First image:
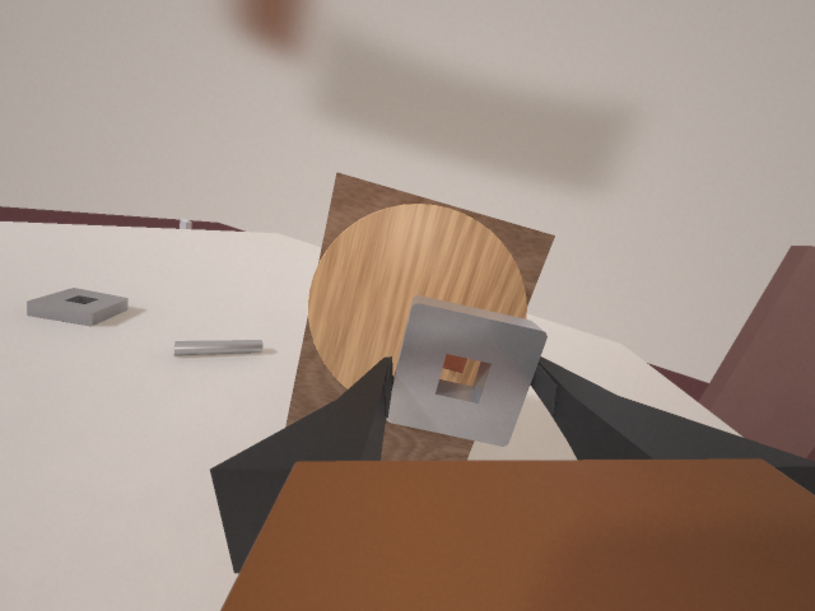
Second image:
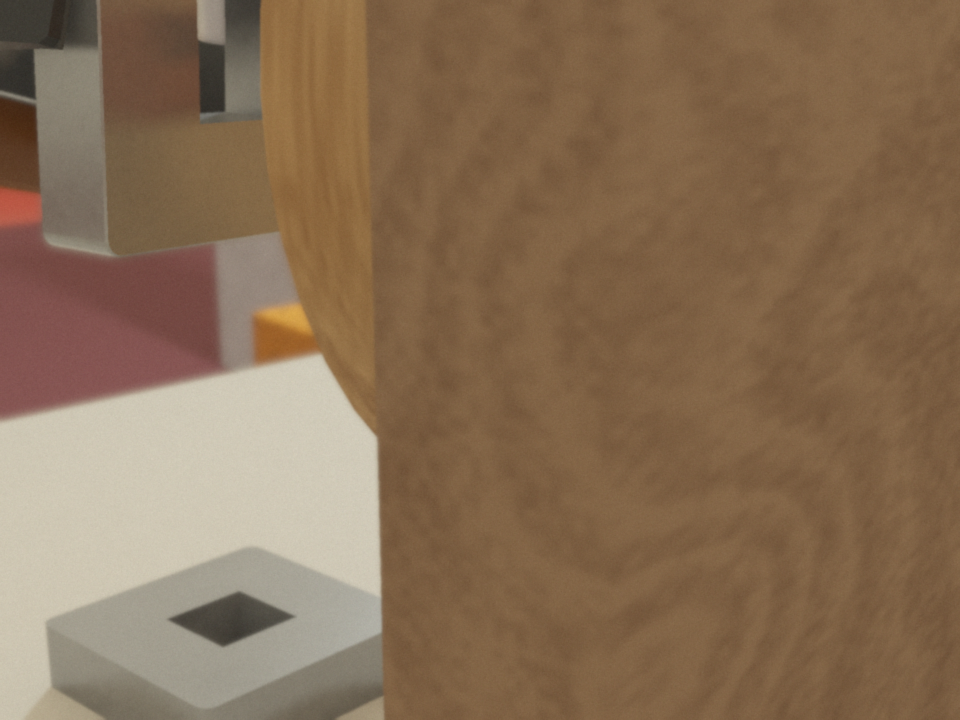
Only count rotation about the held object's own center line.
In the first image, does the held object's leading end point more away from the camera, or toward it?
Away

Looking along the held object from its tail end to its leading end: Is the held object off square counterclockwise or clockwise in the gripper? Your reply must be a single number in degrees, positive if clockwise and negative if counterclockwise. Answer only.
15

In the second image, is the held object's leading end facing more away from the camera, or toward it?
Toward

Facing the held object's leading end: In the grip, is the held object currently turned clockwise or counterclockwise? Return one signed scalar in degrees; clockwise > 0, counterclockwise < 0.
-15

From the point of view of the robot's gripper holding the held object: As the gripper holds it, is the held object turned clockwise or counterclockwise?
Clockwise
